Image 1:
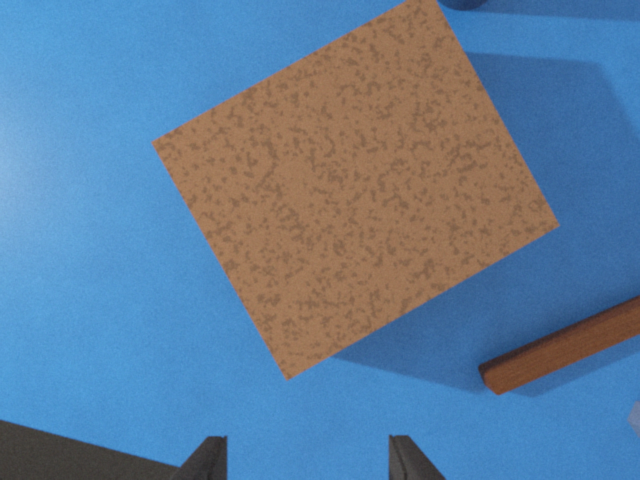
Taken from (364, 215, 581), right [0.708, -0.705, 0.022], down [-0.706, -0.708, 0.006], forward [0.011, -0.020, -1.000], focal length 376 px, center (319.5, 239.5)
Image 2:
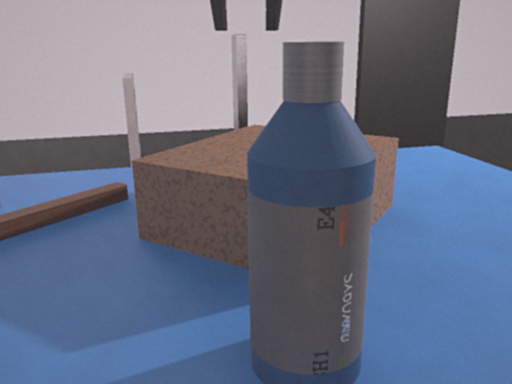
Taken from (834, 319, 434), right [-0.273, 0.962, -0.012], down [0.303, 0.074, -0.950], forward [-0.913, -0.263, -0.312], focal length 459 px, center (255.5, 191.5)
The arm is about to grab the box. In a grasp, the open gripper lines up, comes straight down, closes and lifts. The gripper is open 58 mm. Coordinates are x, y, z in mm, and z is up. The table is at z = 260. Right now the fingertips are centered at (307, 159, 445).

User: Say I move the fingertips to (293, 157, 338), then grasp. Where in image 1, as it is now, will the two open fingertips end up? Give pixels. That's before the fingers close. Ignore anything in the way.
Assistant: (251, 377) and (341, 377)

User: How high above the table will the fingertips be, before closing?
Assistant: 78 mm

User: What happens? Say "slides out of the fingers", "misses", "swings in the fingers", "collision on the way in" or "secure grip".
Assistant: misses

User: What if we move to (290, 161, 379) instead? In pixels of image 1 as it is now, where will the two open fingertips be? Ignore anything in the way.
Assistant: (229, 406) and (337, 406)

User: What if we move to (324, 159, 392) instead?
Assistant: (274, 373) and (390, 373)

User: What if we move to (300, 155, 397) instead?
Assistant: (245, 416) and (363, 416)

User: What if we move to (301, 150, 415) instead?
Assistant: (247, 444) and (379, 443)

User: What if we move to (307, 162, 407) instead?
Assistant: (241, 406) and (367, 406)
